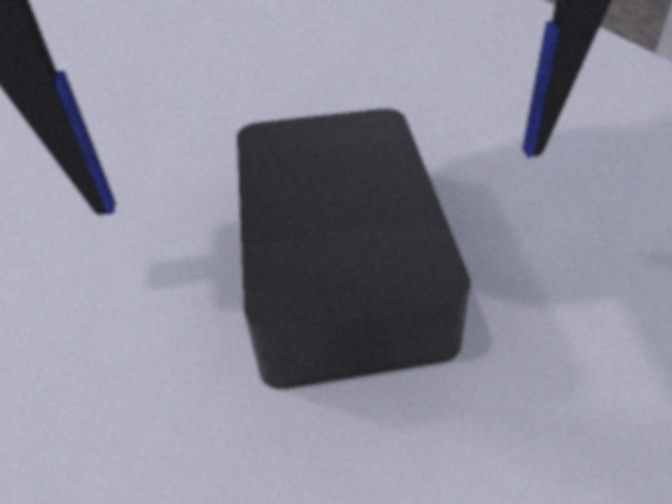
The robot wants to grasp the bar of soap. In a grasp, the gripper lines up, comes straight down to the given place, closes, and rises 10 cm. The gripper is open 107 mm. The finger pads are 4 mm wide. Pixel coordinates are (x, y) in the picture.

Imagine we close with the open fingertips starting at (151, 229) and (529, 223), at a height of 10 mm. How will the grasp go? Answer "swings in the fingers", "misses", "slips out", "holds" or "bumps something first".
holds
